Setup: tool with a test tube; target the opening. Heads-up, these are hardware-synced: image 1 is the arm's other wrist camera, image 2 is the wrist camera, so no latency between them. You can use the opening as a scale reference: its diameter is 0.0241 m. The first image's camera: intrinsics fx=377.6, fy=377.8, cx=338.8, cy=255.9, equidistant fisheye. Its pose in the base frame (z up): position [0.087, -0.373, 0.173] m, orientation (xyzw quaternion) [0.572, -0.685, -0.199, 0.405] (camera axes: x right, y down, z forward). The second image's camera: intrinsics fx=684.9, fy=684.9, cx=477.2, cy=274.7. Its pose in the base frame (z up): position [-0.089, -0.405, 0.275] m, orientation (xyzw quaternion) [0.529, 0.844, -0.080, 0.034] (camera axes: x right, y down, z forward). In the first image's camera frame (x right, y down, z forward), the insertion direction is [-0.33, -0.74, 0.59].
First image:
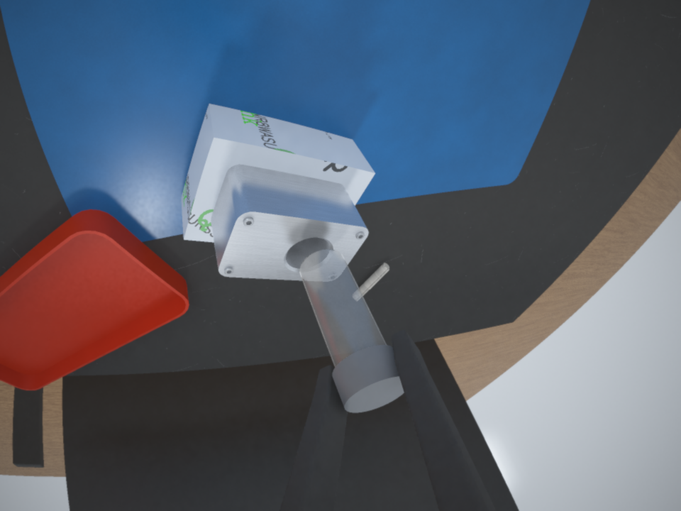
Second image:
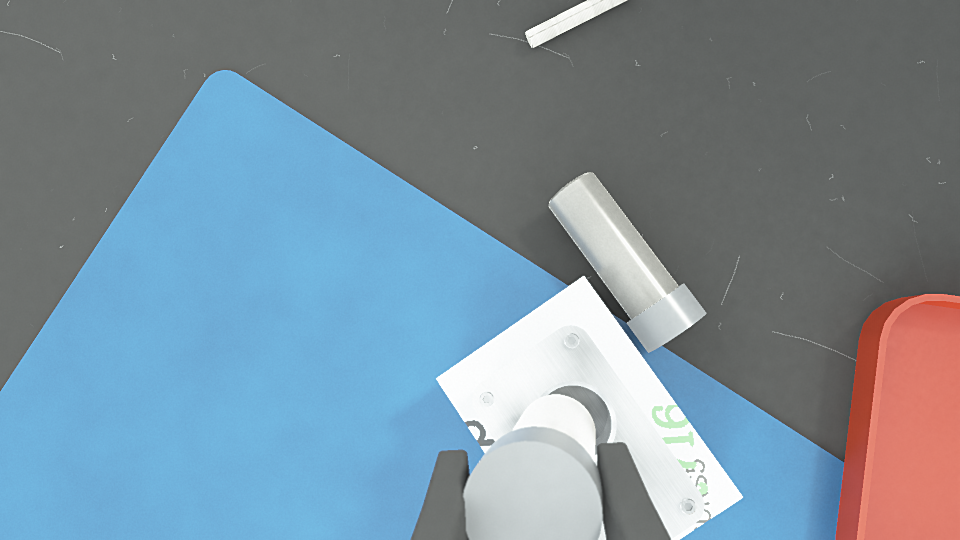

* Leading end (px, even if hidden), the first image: (321, 265)
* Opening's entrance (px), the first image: (308, 255)
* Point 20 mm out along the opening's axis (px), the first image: (320, 285)
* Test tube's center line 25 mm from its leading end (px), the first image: (337, 303)
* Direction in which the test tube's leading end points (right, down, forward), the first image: [-0.32, -0.67, 0.67]
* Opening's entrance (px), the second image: (573, 423)
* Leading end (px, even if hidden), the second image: (557, 432)
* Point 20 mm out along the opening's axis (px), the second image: (573, 431)
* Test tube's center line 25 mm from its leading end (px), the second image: (550, 452)
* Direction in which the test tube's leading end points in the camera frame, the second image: [0.18, 0.01, 0.98]
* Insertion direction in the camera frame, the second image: [0.14, 0.10, 0.98]
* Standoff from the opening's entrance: 10.8 mm
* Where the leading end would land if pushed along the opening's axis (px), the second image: (558, 428)
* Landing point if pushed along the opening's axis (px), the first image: (315, 249)
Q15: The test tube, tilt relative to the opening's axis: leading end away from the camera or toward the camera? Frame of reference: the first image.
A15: Away
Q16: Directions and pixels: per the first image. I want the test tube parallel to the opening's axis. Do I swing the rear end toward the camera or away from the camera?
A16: Away
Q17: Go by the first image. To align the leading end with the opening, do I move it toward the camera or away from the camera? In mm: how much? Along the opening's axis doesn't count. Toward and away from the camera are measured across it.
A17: 2.8 mm away
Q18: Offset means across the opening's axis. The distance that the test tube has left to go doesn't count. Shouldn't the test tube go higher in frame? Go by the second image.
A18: Yes
